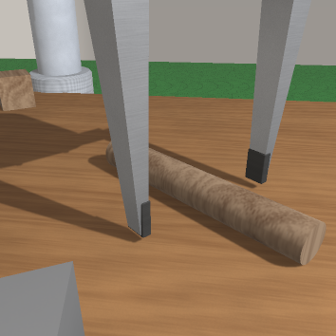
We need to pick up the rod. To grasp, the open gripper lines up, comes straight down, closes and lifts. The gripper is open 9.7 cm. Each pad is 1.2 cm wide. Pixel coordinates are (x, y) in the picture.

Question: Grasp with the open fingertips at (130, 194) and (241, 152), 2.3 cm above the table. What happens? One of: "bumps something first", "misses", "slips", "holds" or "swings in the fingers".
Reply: slips
